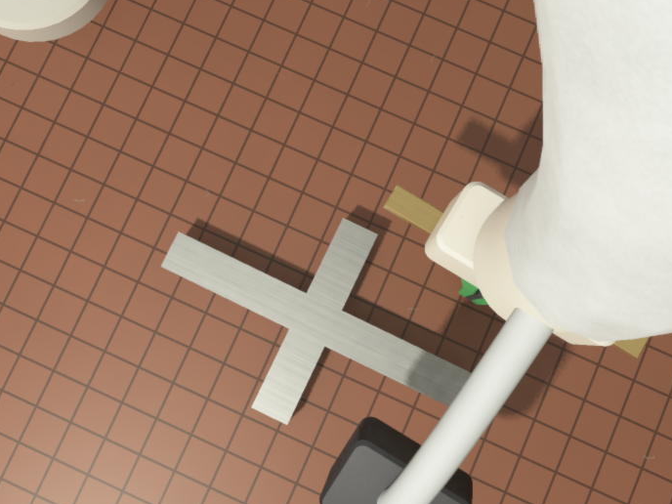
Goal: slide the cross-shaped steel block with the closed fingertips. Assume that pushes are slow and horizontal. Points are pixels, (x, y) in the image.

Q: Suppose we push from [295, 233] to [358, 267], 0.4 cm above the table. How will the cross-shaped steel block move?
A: It slides, and turns clockwise by about 20° (seen from above).

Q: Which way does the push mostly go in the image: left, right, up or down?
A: right
